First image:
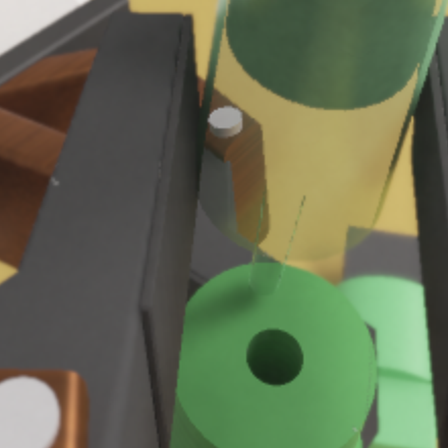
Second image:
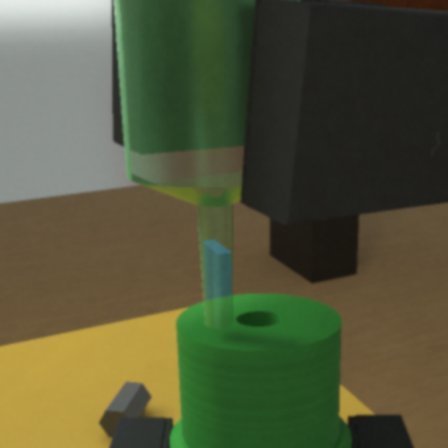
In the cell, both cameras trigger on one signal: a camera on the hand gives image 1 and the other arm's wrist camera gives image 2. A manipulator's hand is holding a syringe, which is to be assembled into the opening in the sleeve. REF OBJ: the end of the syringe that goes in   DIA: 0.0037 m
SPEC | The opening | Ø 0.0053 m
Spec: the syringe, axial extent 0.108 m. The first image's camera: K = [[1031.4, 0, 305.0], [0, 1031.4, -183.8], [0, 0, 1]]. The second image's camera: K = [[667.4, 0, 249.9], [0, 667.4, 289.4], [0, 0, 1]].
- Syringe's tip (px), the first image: (264, 280)
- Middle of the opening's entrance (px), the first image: (274, 356)
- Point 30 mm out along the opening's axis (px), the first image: (332, 139)
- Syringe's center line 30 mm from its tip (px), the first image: (316, 61)
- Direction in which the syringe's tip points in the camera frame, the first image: [-0.16, 0.83, 0.53]
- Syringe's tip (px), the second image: (218, 323)
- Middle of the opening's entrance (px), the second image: (258, 318)
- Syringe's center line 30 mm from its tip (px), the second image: (208, 25)
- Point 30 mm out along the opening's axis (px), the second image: (254, 42)
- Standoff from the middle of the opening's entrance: 1.4 mm
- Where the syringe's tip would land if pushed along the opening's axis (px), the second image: (219, 335)
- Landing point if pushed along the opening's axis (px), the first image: (262, 289)
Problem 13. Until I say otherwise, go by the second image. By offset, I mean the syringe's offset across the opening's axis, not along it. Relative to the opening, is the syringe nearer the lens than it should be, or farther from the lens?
Nearer
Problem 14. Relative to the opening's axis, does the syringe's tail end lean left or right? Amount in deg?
0°
